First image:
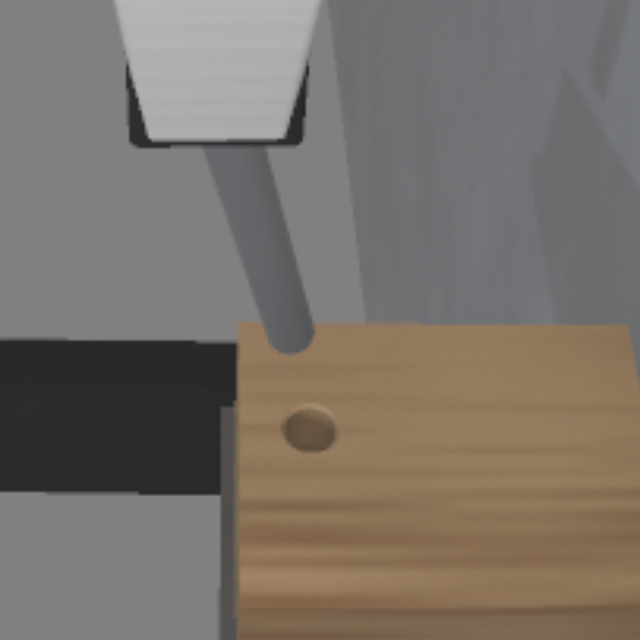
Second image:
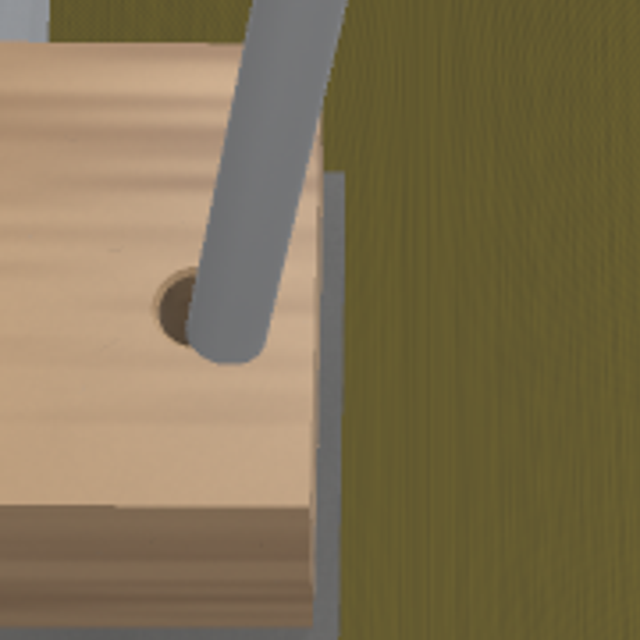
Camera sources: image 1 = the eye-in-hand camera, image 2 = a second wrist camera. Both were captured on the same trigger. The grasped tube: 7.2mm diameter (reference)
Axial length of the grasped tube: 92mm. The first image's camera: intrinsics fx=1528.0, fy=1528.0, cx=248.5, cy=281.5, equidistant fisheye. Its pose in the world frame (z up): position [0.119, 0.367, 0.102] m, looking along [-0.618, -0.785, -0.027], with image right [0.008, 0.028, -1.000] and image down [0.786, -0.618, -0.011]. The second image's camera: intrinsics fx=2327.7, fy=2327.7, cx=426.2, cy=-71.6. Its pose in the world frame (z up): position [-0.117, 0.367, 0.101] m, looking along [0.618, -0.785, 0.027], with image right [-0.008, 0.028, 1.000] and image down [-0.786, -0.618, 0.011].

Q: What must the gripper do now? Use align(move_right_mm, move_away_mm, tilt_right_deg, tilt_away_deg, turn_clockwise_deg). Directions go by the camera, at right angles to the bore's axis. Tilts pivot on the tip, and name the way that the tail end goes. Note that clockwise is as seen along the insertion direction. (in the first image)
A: align(4.4, -8.9, 9, 14, 0)
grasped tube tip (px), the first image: (290, 332)
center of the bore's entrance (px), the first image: (310, 428)
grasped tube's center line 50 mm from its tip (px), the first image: (241, 169)
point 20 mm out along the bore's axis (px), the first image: (319, 352)
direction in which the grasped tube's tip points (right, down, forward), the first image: [0.14, 0.42, 0.89]
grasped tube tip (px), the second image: (226, 333)
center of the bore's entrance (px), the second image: (199, 307)
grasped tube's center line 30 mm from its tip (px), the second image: (280, 89)
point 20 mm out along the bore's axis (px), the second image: (188, 196)
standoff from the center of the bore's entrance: 12.2 mm
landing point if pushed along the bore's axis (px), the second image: (231, 396)
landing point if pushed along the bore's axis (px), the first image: (286, 378)
